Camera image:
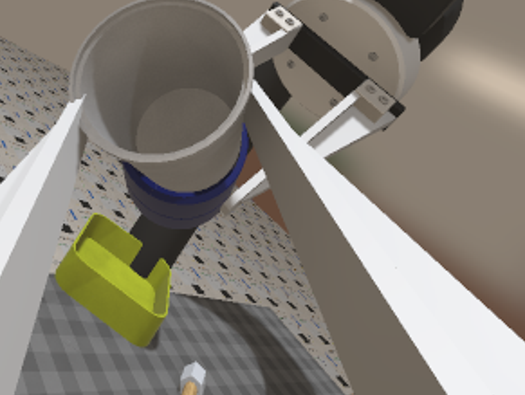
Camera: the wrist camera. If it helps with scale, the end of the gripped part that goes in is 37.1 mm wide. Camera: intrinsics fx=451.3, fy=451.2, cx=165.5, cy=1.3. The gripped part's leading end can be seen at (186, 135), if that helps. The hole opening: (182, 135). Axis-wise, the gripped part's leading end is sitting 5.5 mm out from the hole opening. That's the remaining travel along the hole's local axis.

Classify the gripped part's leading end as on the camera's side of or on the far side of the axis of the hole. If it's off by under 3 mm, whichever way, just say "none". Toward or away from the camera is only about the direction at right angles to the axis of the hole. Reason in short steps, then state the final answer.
Leading end at (186, 135), hole at (182, 135)
Gap along the axis ≈ 5.5 mm
Pushed straight in, it lands at (185, 141)
Its miss has a component of 5.6 px towards the camera
Scale that way ≈ 2.75 px/mm
Offset = 5.6 / 2.75 = 2.0 mm
So: none
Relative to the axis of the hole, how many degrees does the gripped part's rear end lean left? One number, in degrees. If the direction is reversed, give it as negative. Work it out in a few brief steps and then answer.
Leading end at (186, 135)
30 mm back along its center line: (170, 97)
If it were straight, that would be at (191, 97)
The difference has a component of 20.9 px left
At about 3.44 px/mm, that's 20.9 / 3.44 = 6.1 mm
Its rear end leans asin(6.1 / 30) = 12° that way, so its leading end points right
So: 12
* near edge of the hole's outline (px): (175, 196)
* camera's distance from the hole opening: 16.8 cm
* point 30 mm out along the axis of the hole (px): (187, 98)
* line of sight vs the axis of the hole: 21°
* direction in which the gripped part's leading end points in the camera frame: [0.19, 0.60, 0.78]
